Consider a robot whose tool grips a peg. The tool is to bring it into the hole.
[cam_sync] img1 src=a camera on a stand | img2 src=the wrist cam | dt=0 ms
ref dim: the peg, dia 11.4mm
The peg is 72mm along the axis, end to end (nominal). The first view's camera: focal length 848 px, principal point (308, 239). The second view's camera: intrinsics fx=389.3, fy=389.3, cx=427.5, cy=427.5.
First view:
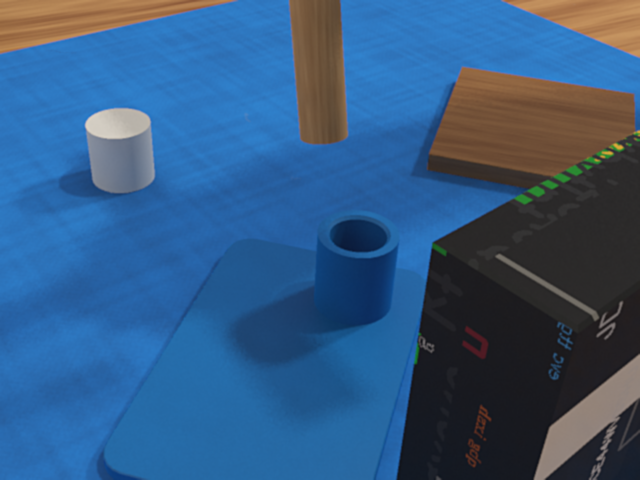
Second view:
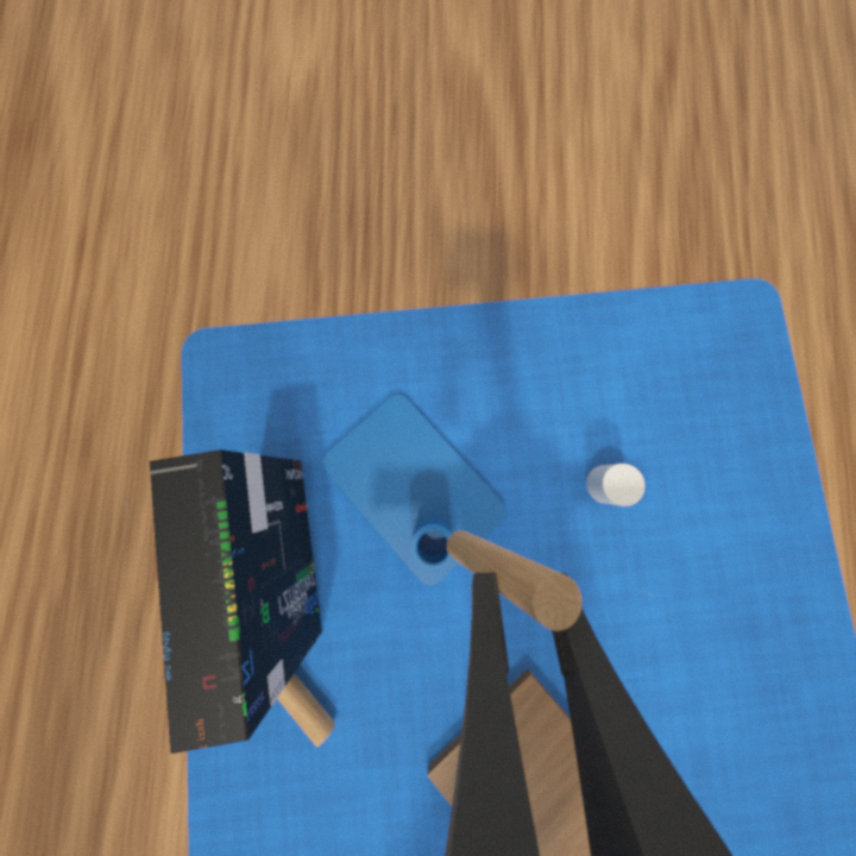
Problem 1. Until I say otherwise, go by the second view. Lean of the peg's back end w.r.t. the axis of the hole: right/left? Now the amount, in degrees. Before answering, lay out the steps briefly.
Leading end at (460, 545)
50 mm back along its center line: (513, 576)
If it were straight, that would be at (476, 578)
The difference has a component of 37.6 px right
At about 3.76 px/mm, that's 37.6 / 3.76 = 10.0 mm
Its back end leans asin(10.0 / 50) = 12° that way, so its leading end points left
So: right, 12°
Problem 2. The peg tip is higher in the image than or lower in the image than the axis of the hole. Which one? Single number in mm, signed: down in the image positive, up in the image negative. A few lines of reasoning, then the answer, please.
Leading end at (460, 545), hole at (433, 547)
Gap along the axis ≈ 23.3 mm
Pushed straight in, it lands at (456, 536)
Its miss has a component of 10.7 px up in the image
Scale that way ≈ 2.28 px/mm
Offset = 10.7 / 2.28 = 4.7 mm
So: -4.7
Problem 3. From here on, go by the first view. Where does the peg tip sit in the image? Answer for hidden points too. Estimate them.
(323, 136)
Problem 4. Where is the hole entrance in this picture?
(358, 233)
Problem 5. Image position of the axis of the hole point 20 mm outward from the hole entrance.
(364, 163)
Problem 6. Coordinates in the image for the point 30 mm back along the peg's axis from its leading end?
(315, 8)
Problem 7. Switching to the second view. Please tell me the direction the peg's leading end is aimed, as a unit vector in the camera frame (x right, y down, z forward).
[-0.20, 0.13, 0.97]
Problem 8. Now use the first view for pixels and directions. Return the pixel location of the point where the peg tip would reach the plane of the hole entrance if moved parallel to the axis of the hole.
(319, 216)
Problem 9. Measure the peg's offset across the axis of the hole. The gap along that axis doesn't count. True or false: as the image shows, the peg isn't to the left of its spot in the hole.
False
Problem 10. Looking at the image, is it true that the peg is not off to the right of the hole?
Yes
